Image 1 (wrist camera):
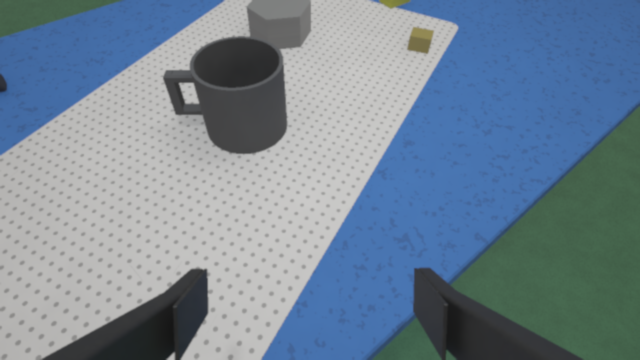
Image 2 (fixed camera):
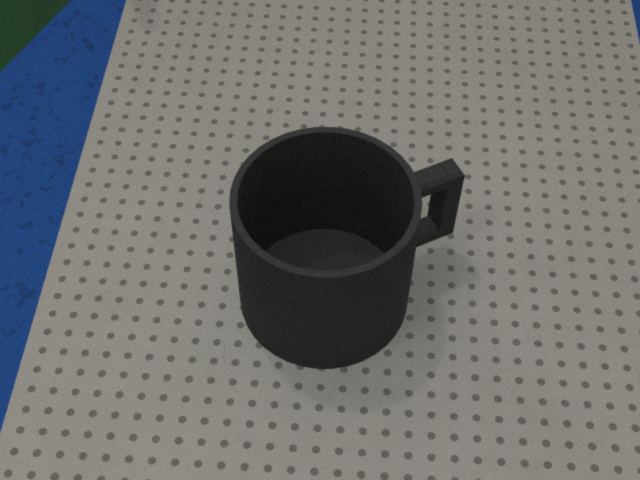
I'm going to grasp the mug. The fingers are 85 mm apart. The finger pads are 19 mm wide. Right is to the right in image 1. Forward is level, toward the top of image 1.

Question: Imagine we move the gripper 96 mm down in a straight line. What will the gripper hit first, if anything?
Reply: Nothing
